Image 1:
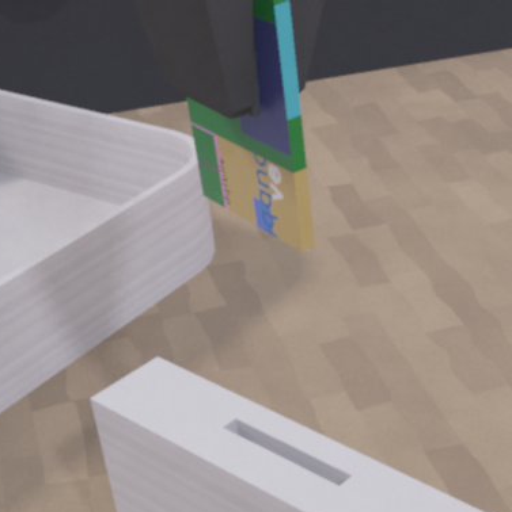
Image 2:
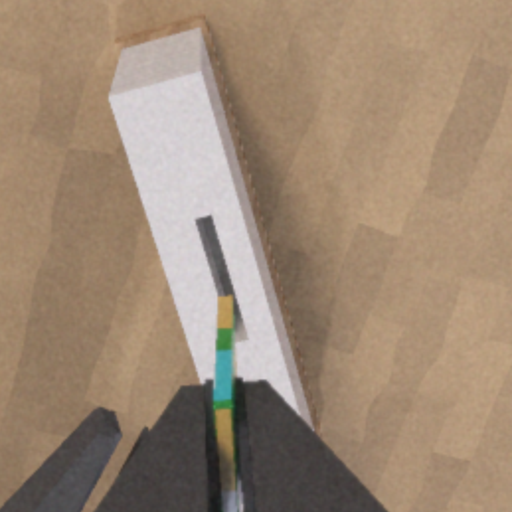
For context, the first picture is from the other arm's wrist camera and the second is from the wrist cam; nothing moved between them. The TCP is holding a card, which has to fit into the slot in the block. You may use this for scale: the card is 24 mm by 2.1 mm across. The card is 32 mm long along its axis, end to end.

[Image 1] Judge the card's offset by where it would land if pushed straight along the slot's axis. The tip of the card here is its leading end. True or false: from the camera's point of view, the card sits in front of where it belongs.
False
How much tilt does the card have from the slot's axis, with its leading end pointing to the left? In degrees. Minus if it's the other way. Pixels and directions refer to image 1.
-2.0
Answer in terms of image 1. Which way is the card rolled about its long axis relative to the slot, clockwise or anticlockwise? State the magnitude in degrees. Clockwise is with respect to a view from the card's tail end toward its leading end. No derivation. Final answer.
12.0° clockwise
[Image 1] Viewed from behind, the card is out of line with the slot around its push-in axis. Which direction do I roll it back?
Counterclockwise
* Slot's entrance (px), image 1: [285, 450]
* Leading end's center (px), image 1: [256, 220]
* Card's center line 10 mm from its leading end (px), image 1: [247, 152]
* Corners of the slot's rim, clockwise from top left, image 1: [222, 427], [235, 418], [352, 475], [339, 486]
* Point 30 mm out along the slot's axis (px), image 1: [269, 286]
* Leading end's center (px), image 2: [230, 371]
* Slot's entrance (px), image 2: [222, 280]
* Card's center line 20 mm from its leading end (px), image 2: [229, 440]
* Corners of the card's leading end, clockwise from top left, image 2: [217, 296], [232, 295], [241, 442], [227, 443]
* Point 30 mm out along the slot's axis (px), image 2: [226, 356]
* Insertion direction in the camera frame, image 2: [-0.04, -0.40, 0.91]
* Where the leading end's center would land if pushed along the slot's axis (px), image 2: [223, 269]
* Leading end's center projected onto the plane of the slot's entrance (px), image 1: [279, 443]
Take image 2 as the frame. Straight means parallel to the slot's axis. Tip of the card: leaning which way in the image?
Right
